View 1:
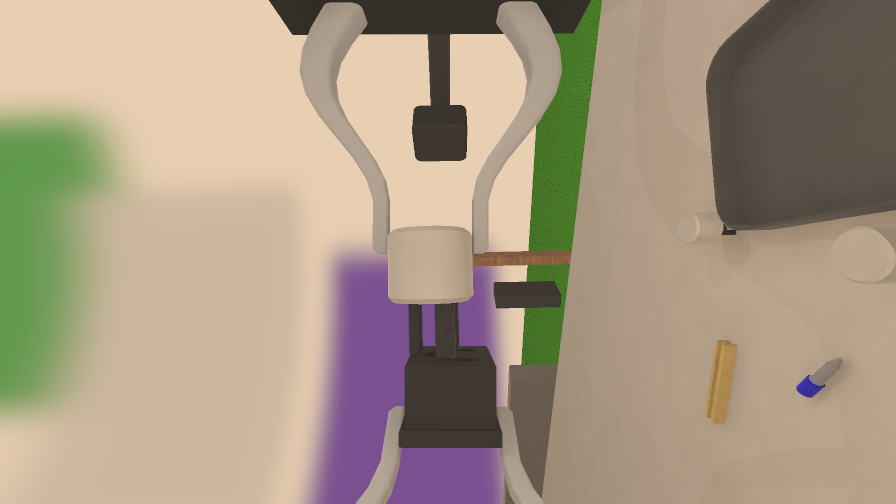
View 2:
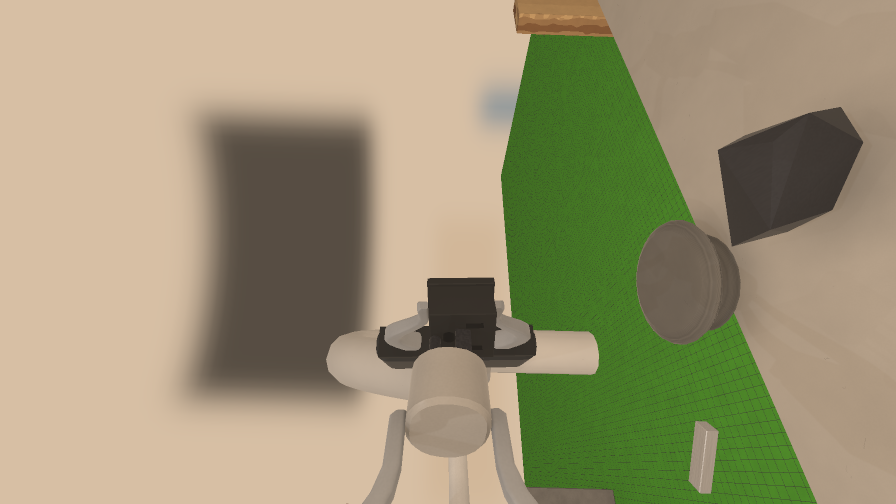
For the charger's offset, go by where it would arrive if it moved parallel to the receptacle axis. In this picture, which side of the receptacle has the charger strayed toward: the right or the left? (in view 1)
It has strayed toward the left.

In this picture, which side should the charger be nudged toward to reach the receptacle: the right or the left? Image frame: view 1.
It should be nudged toward the right.

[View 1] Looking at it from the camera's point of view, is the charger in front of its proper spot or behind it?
front

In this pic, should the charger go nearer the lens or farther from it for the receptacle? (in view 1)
Farther
